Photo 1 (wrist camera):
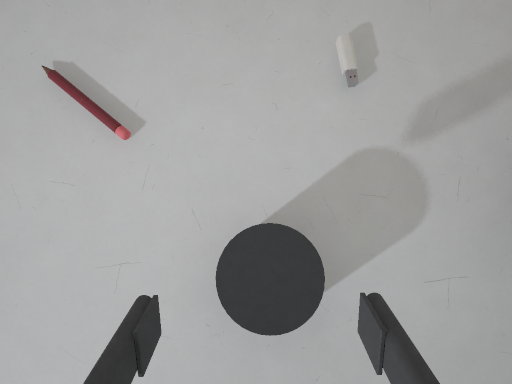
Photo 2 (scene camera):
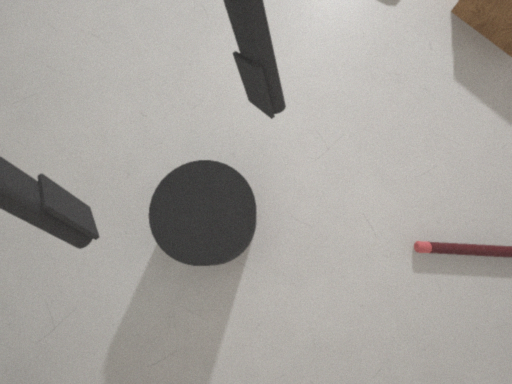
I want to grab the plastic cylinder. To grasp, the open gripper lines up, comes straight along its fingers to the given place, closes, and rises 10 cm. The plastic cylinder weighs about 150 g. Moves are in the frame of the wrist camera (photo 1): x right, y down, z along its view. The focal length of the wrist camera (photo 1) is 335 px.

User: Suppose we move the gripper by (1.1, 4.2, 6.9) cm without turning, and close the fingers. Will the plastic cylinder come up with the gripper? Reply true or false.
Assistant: false

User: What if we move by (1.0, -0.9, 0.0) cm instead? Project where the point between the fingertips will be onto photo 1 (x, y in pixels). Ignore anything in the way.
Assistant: (280, 293)

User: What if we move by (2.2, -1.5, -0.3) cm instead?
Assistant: (304, 283)

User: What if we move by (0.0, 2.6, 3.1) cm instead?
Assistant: (258, 338)

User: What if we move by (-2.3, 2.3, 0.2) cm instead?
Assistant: (211, 358)

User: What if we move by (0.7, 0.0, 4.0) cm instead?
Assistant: (269, 289)

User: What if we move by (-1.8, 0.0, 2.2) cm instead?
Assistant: (226, 298)

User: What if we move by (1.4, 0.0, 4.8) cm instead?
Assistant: (281, 285)
